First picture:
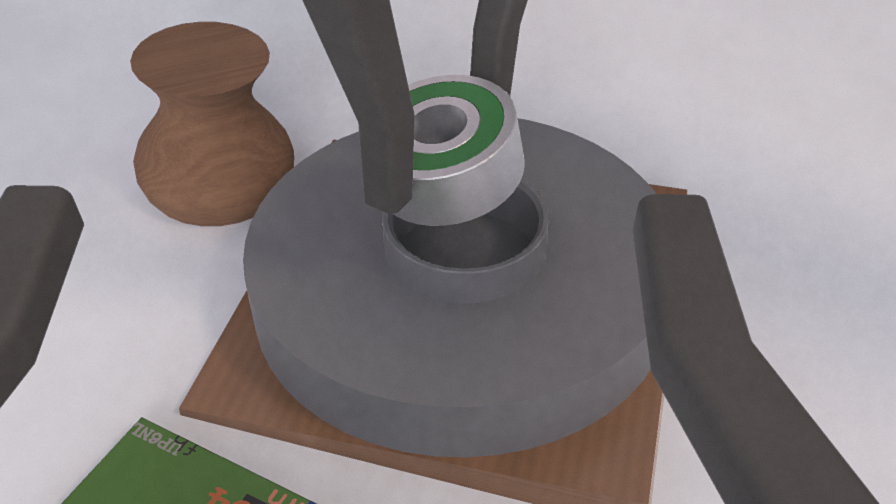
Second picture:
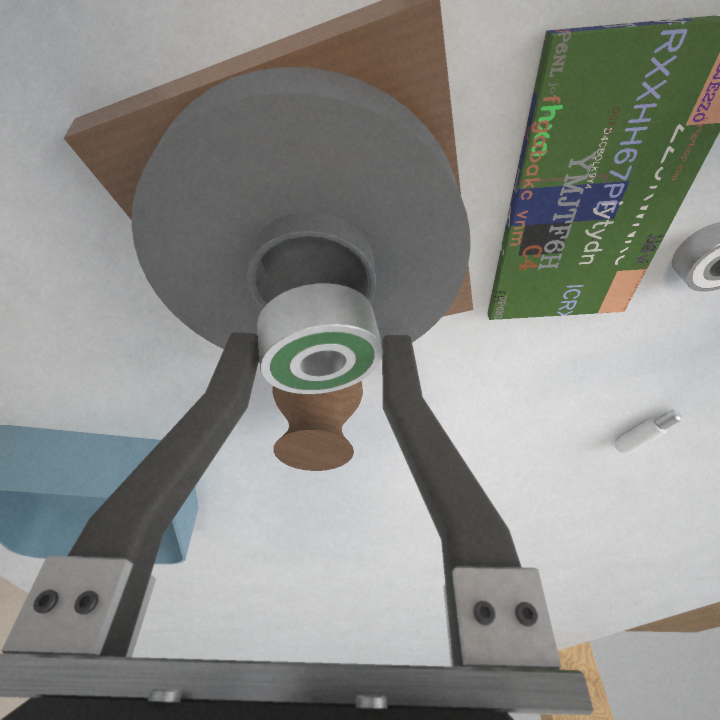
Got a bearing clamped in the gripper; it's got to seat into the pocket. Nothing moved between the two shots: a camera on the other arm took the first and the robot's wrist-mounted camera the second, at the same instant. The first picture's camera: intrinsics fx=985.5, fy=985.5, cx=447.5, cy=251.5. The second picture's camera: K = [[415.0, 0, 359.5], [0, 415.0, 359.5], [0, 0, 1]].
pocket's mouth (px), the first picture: (465, 214)
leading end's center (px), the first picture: (449, 170)
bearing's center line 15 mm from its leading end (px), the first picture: (438, 127)
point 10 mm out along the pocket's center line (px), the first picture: (465, 185)
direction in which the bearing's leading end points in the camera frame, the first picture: [0.18, 0.67, 0.72]
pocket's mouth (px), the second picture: (312, 286)
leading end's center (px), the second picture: (316, 324)
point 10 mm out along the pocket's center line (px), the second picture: (311, 306)
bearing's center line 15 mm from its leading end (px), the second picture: (322, 360)
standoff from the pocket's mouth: 14.7 mm
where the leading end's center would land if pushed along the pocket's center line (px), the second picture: (317, 294)
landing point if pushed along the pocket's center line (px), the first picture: (450, 213)

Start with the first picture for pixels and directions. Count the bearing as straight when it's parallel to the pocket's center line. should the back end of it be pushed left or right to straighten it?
right

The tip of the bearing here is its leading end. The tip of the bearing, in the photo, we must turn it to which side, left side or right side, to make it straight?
left

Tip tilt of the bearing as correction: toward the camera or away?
As correction, the tip should be tilted 5° toward the camera.

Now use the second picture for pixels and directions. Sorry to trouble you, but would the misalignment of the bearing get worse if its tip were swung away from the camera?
No

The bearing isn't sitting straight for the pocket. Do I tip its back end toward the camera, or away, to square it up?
Toward
